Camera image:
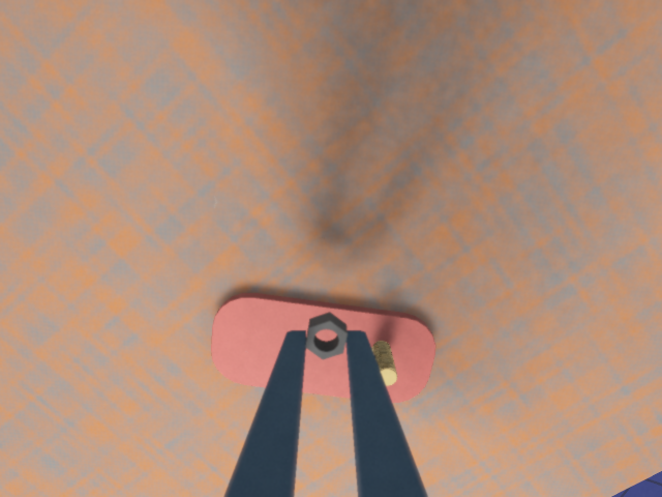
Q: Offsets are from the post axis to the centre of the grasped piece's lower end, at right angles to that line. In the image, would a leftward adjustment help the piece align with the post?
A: No
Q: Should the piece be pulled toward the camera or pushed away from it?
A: pushed
